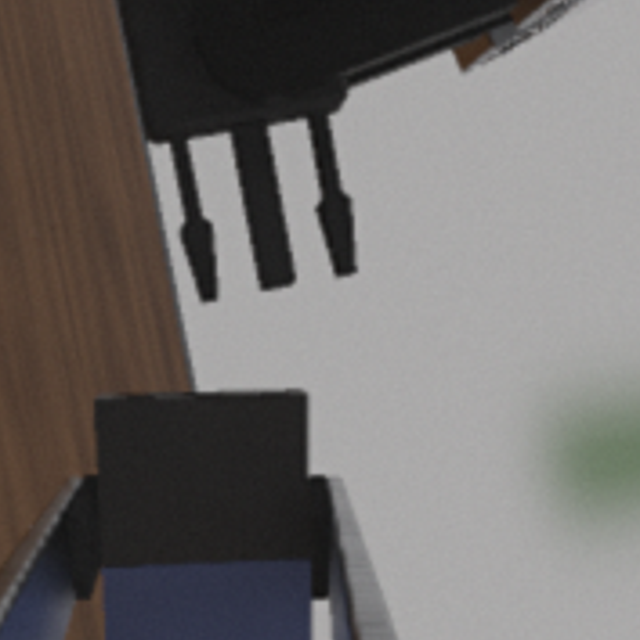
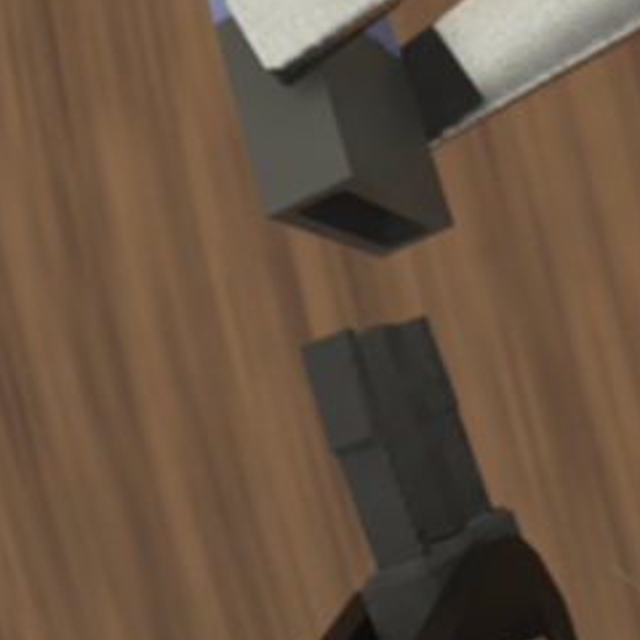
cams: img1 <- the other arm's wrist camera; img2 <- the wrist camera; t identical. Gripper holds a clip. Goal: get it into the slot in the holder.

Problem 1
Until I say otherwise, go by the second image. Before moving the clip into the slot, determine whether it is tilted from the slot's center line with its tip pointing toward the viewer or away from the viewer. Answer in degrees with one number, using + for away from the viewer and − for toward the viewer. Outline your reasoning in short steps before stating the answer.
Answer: If it were straight, the clip would be seen about 76° from end-on
It's seen about 86° from end-on
Its tail end leans 86 - 76 = 10° away from the viewer, so its tip points toward the viewer
=> -10
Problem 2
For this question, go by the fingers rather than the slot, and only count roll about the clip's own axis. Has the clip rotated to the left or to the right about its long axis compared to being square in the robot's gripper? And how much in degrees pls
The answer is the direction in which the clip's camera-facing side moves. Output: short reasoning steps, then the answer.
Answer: Across its tip, its midline runs from (344, 338) to (389, 321)
Square in the fingers, that would run from (344, 338) to (389, 321)
So it's rolled about 0°
=> 0 degrees
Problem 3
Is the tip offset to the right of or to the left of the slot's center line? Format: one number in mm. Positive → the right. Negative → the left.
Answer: -3.7
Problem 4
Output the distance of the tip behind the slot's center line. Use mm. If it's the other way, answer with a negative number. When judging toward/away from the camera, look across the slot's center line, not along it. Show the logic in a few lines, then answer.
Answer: The second image: tip at (366, 329), slot at (368, 221)
The first image: tip at (278, 288), slot at (201, 393)
Let g be the gap along the axis, d the offset away from the second image's camera, and s the offset to the right in the second image
s ≈ -3.7 mm
In the second image it looks 10.8 mm out along the axis: 0.95 g + 0.31 d = 10.8
In the first image it looks 11.6 mm across the axis (right is positive): -0.94 d - 0.35 s = 11.6
Solving: g = 14.9 mm, d = -11.0 mm
=> -11.0
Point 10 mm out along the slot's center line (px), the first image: (199, 325)
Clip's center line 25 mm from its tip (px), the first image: (245, 112)
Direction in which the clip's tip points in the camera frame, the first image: [0.19, 0.97, 0.13]
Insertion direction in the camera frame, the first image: [0.02, 0.99, 0.17]
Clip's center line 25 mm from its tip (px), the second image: (445, 554)
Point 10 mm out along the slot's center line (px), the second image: (392, 300)
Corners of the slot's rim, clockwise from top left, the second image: (292, 212), (343, 188), (433, 229), (389, 249)
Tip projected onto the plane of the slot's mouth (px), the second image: (327, 201)
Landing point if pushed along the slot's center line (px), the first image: (280, 391)
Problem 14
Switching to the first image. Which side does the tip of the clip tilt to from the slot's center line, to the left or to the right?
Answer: Right
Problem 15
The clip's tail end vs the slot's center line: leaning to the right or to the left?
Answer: Left
